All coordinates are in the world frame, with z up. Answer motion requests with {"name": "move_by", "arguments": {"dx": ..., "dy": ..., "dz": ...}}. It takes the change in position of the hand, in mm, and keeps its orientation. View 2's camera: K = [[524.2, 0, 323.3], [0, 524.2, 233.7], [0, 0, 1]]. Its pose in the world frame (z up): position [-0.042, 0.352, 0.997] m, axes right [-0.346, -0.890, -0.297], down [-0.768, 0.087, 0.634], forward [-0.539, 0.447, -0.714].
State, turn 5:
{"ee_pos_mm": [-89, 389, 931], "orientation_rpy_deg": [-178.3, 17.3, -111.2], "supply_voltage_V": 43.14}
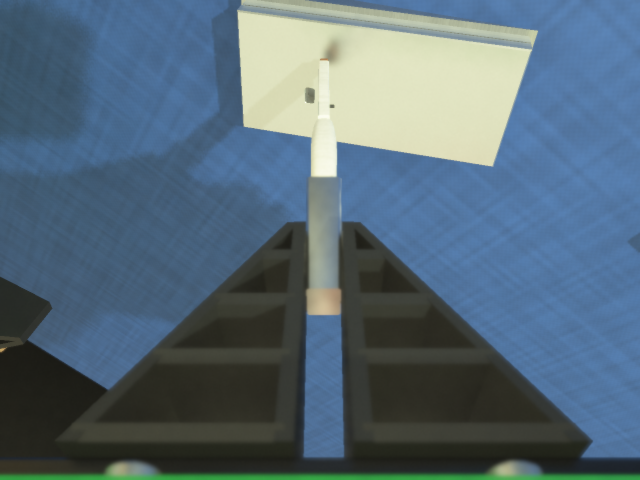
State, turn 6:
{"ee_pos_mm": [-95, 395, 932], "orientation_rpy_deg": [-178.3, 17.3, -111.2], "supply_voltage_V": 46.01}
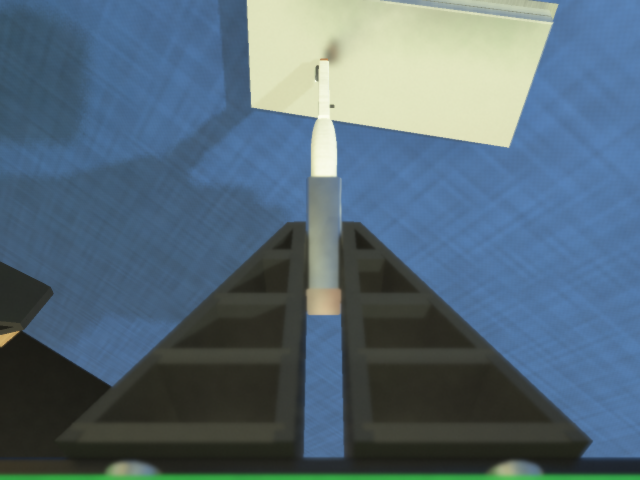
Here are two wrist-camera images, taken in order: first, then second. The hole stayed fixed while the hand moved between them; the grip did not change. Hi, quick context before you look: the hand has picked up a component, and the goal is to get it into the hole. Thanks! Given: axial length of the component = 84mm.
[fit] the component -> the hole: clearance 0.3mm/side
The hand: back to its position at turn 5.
{"name": "move_by", "arguments": {"dx": 6, "dy": -6, "dz": -1}}
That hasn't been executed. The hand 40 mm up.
{"name": "move_by", "arguments": {"dx": 0, "dy": 0, "dz": 40}}
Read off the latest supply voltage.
46.01 V
